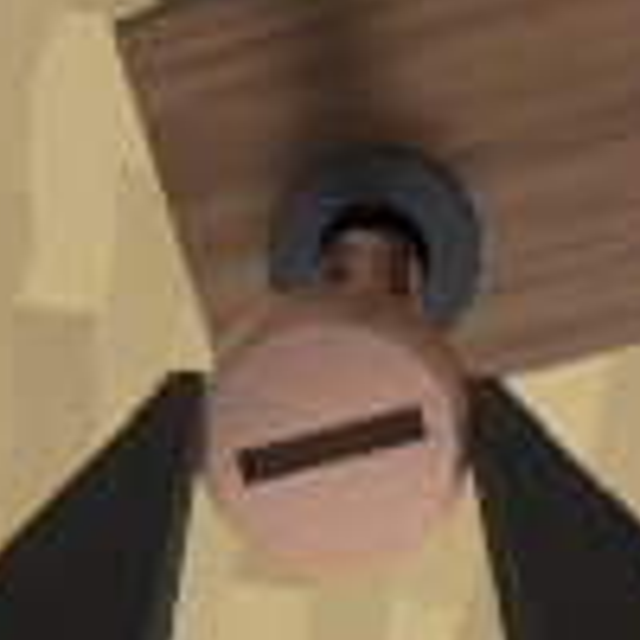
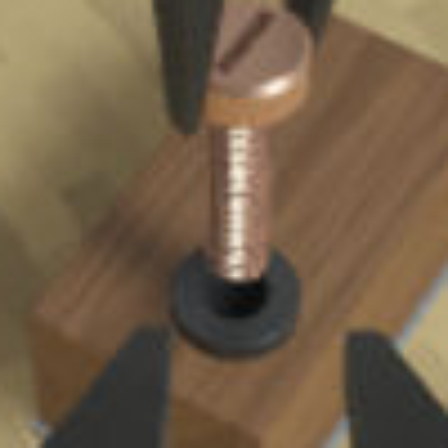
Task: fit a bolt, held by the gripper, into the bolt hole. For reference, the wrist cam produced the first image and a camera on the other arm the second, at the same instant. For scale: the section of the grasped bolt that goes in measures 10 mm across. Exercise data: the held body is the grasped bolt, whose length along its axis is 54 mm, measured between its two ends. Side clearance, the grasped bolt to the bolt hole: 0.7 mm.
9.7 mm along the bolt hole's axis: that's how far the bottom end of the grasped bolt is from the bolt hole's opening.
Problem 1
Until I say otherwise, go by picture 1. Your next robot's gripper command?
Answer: It's lined up and straight, so push it straight in.
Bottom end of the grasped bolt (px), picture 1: [369, 278]
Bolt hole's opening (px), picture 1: [372, 258]
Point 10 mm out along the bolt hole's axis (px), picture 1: [367, 279]
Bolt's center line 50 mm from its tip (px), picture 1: [334, 430]
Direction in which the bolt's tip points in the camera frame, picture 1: [0.07, -0.30, 0.95]
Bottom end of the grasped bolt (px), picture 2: [237, 257]
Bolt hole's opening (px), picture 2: [235, 291]
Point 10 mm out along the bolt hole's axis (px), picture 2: [236, 256]
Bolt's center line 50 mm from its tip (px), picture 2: [243, 57]
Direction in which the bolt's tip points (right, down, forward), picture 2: [-0.02, 0.50, 0.86]
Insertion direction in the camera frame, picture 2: [-0.02, 0.51, 0.86]
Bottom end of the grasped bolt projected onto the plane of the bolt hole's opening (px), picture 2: [236, 290]
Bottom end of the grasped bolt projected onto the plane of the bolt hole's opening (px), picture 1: [374, 258]
